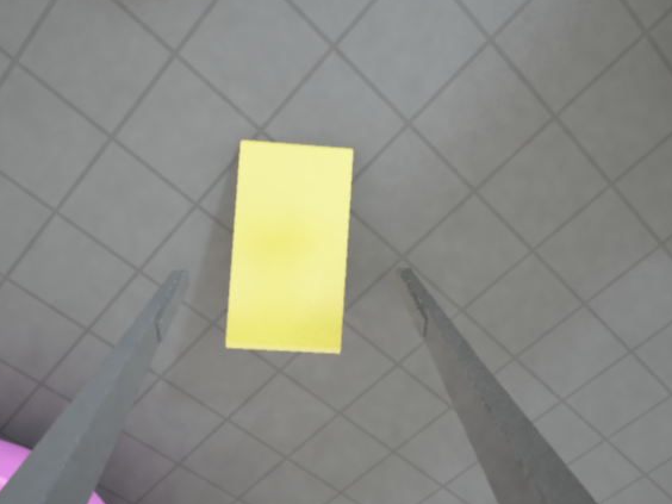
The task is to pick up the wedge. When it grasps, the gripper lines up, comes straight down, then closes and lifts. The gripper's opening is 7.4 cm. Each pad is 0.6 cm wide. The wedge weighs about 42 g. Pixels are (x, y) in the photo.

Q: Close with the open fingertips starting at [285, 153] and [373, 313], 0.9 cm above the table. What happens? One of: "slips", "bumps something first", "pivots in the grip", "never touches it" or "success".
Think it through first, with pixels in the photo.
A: Way in: clear.
The fingers overlap it by 1.3 cm from their tips.
They meet a corner or a slope.
That's too steep for friction to hold.
Answer: slips
